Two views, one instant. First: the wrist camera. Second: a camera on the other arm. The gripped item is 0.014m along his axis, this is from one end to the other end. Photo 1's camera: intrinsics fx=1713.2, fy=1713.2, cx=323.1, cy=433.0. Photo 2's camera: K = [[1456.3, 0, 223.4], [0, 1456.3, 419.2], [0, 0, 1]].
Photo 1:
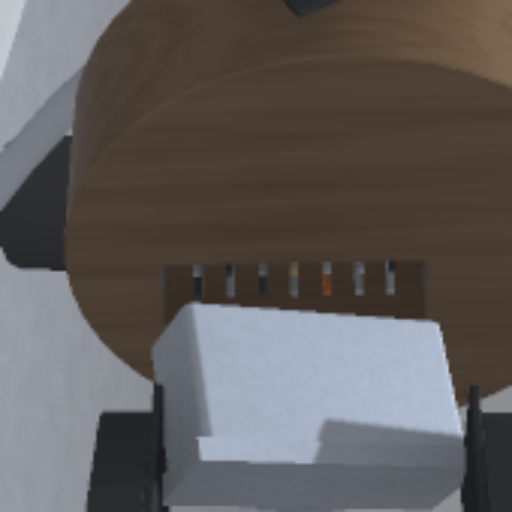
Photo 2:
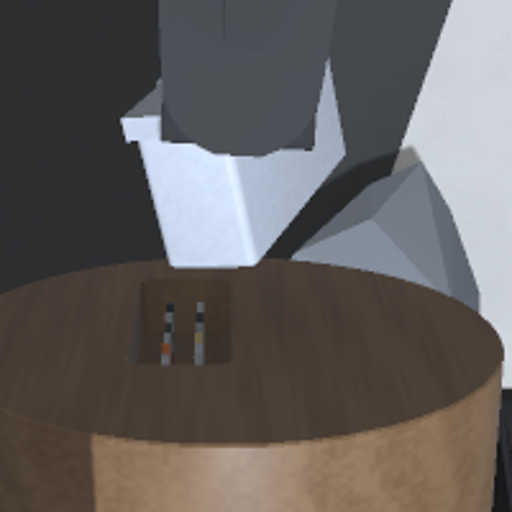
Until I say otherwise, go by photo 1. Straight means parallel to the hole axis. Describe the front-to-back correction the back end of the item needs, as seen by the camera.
Leaning toward the camera

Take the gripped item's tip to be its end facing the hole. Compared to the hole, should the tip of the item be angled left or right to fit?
Right.

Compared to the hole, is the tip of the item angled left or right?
Left.

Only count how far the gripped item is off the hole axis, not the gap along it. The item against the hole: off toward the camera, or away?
toward the camera

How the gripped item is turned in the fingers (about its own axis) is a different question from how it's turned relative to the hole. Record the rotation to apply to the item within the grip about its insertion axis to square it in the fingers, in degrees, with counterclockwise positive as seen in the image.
+25°

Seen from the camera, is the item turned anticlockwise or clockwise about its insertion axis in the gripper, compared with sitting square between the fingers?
Clockwise

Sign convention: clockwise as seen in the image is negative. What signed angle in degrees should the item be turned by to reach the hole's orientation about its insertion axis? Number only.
24
